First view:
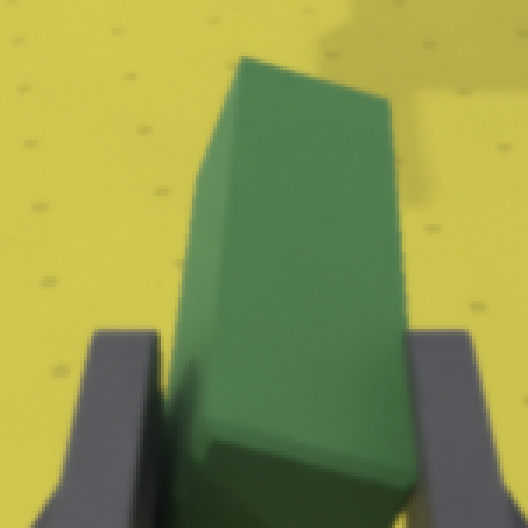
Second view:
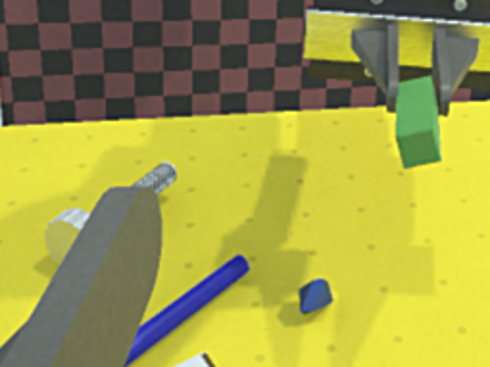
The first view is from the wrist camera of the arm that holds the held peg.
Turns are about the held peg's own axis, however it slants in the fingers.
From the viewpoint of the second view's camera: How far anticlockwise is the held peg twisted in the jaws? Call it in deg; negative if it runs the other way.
18
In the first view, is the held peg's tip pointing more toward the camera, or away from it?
Away
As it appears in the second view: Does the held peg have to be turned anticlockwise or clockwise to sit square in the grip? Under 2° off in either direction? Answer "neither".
Clockwise
